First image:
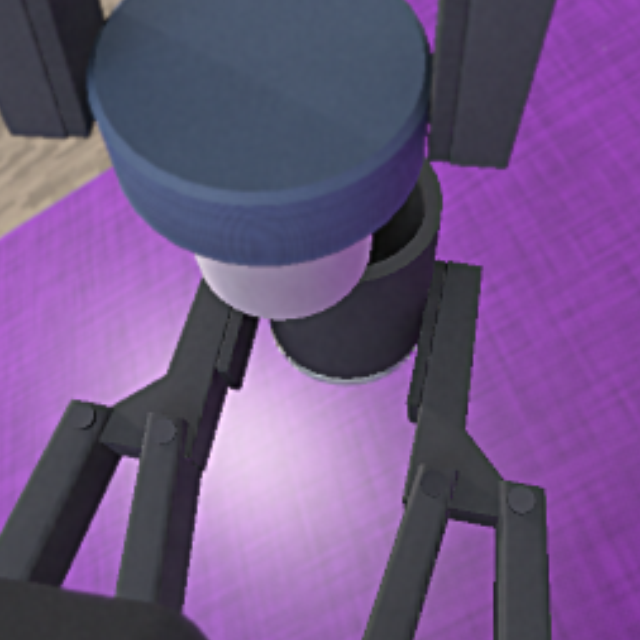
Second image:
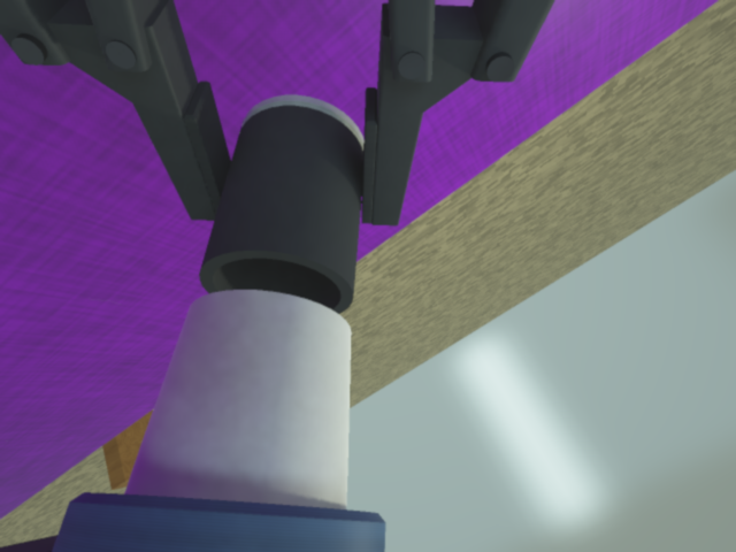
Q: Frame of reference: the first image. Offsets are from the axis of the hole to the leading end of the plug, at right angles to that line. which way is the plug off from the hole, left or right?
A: left

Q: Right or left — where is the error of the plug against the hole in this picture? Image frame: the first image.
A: Left

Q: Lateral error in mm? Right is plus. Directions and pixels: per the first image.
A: -10 mm

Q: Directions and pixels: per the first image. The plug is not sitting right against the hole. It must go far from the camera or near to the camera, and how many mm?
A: Far from the camera, by 18 mm.
